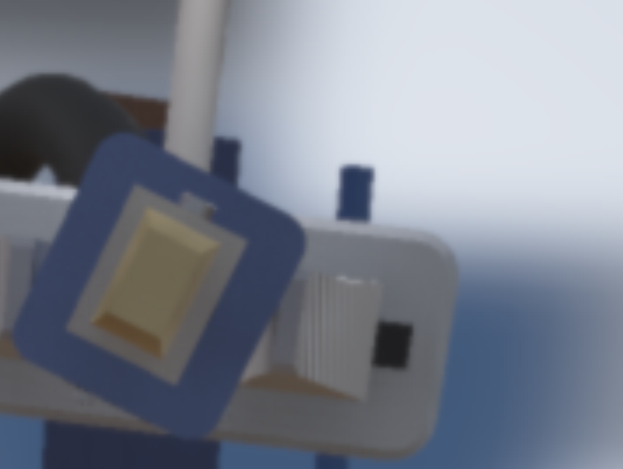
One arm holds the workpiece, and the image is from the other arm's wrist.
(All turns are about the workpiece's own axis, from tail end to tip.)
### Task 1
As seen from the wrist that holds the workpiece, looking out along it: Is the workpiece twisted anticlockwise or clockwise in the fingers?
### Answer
Anticlockwise

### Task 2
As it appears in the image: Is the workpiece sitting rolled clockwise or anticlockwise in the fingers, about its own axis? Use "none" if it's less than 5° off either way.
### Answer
Clockwise

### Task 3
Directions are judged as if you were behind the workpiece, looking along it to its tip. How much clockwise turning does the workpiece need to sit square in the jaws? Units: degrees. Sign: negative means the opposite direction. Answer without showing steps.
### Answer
19.7
